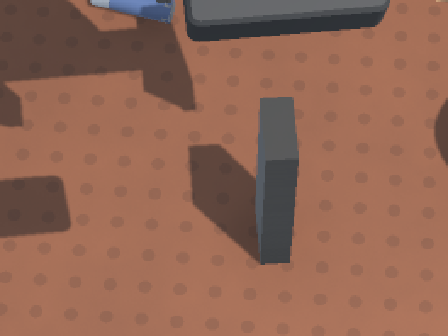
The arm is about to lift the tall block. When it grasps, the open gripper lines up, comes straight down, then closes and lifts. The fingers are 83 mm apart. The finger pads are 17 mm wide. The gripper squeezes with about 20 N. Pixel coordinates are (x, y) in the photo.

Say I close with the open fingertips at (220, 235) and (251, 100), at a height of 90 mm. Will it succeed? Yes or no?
No
